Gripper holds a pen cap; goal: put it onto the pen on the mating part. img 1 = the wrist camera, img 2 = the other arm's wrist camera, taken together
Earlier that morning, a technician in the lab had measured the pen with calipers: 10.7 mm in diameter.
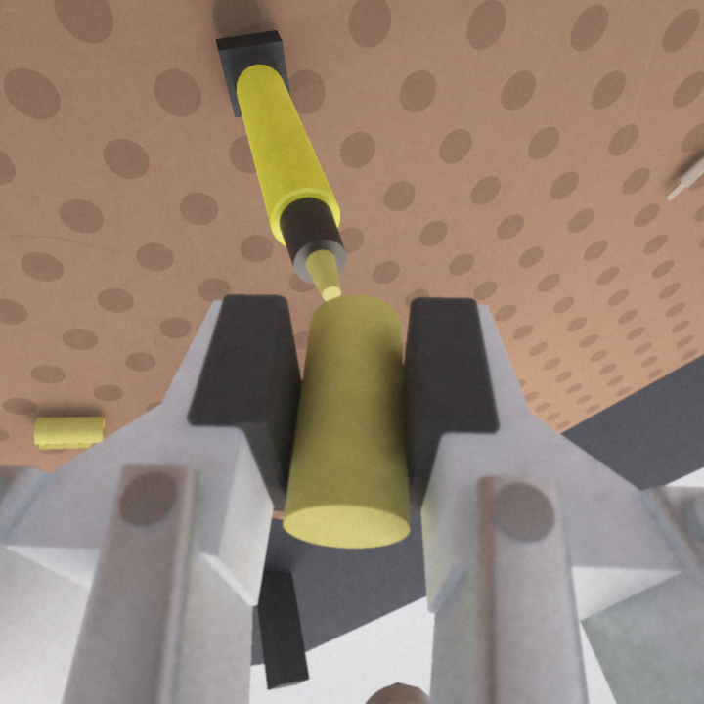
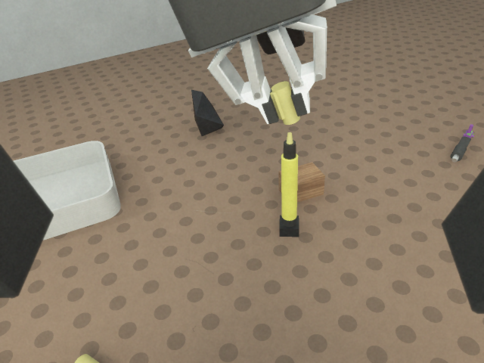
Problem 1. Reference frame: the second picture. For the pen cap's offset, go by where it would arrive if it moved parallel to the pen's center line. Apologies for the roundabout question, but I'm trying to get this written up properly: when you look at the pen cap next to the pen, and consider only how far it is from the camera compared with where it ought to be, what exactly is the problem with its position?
It's too far from the camera
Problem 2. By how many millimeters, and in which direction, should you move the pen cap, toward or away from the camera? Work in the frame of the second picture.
2 mm toward the camera
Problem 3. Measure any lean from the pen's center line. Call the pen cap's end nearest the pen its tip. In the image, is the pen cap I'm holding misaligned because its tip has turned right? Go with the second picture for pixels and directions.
Yes
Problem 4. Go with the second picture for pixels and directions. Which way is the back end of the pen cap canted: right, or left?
It's canted left.
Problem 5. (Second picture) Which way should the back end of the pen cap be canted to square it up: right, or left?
It should be canted right.
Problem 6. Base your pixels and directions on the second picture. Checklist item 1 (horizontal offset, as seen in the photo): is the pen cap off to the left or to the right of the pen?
Right
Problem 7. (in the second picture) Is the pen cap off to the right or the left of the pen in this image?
The right
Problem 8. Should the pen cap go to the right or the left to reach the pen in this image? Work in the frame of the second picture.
The left
